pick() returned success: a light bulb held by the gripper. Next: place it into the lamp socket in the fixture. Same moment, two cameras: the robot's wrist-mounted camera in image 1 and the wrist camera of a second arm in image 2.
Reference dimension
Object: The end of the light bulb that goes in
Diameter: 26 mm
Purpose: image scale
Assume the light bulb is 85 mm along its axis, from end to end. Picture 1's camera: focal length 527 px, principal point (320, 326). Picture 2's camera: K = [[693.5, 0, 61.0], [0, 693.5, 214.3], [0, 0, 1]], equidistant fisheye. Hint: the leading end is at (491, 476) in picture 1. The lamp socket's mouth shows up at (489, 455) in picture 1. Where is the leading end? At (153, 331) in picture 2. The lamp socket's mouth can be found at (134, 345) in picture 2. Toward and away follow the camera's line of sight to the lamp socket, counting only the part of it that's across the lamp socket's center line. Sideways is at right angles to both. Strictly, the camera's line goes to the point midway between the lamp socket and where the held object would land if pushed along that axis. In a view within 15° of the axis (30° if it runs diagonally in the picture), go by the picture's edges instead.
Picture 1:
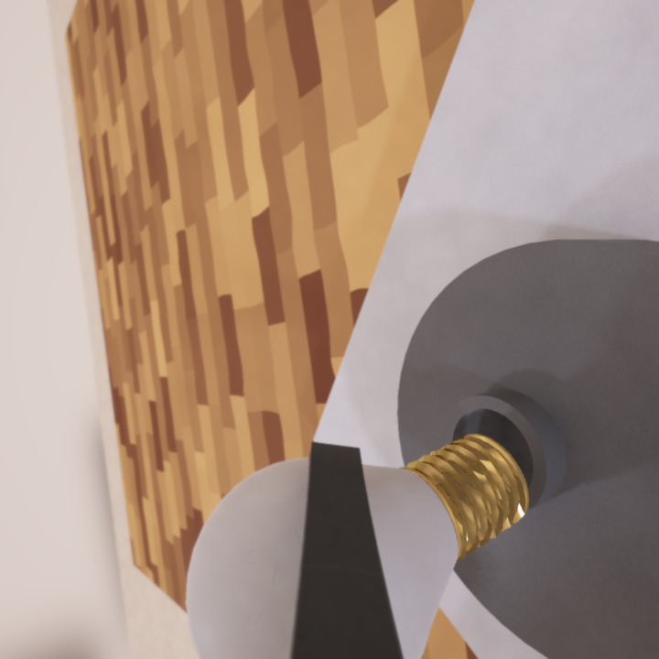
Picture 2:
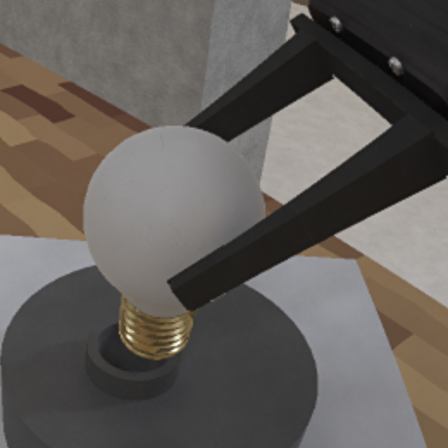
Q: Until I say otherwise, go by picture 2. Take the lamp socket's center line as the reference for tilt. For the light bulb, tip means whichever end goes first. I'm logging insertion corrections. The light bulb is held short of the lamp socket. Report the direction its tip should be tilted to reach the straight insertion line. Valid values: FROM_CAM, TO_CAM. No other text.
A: TO_CAM
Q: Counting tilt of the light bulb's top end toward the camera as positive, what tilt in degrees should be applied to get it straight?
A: -13°
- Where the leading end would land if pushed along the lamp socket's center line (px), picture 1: (507, 469)
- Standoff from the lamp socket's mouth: 7.1 mm
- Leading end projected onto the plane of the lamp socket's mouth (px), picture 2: (151, 345)
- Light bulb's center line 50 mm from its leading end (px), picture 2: (171, 235)
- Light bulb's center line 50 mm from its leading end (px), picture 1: (340, 564)
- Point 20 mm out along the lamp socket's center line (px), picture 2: (140, 303)
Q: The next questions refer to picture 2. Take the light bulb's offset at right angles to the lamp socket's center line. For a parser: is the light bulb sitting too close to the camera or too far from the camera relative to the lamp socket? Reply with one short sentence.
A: It is too far from the camera.
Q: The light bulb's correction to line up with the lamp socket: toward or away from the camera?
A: Toward
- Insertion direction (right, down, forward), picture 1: [0.80, -0.10, 0.59]
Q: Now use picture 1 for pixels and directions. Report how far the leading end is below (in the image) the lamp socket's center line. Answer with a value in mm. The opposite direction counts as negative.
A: 5.3
